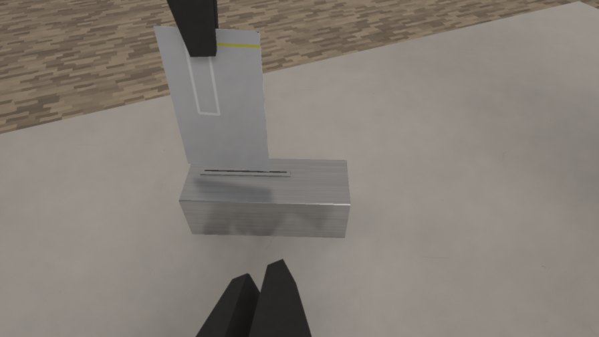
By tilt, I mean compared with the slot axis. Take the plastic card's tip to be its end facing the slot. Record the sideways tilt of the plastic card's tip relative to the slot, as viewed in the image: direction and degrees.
Left, 2.0°
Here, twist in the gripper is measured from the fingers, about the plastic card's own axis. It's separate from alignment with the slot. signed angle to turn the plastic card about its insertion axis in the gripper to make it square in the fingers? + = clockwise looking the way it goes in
-13.0°
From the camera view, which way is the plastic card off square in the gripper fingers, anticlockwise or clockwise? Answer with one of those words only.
clockwise
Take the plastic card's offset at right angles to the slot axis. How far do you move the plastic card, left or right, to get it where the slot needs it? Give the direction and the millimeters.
10 mm right
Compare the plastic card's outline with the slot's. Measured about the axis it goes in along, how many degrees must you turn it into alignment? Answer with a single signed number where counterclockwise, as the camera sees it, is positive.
+7.9 degrees
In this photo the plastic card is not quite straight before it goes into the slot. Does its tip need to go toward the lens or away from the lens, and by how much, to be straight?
Away from the lens, 8.5°
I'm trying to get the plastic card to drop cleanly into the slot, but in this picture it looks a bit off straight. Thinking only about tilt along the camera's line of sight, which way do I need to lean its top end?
Toward the camera
